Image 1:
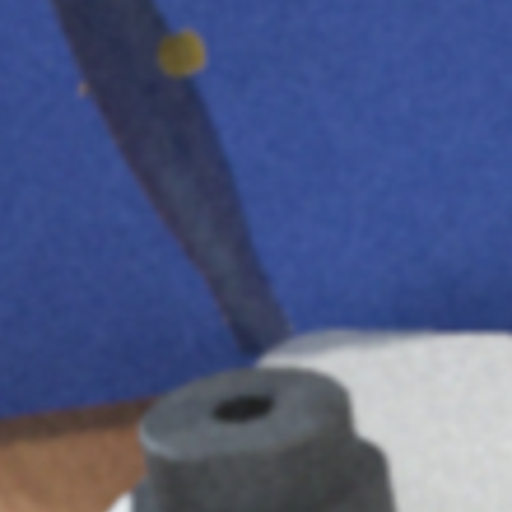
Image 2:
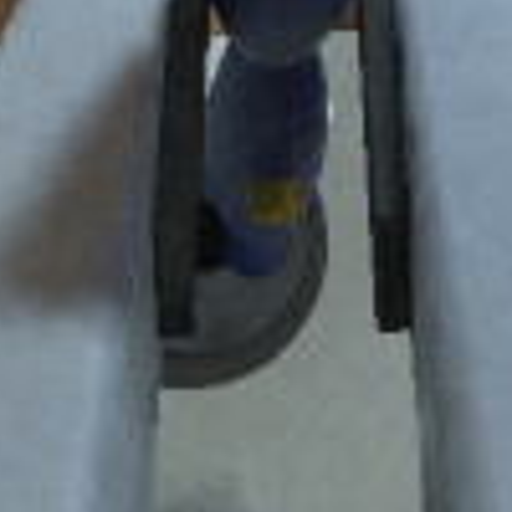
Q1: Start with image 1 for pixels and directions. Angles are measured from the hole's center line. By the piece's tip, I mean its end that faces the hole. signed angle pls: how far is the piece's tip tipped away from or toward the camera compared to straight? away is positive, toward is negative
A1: -3°

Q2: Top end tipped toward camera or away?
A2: away

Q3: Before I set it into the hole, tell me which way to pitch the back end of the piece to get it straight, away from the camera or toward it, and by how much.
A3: Toward the camera by 3°

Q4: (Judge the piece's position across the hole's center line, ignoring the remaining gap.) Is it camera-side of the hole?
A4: No.

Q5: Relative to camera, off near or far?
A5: Far

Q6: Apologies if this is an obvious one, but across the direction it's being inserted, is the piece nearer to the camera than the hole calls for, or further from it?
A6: further

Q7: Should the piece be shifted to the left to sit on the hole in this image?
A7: Yes

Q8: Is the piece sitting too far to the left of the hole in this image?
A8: No

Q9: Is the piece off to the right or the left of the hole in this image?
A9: The right

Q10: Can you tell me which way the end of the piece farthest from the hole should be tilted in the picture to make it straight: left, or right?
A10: Right
